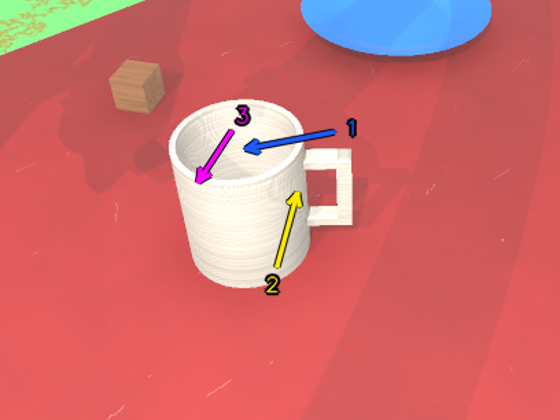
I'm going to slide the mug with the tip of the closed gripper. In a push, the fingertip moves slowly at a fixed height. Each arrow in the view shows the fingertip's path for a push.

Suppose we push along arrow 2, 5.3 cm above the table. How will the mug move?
It slides, and turns counterclockwise by about 30° (seen from above).
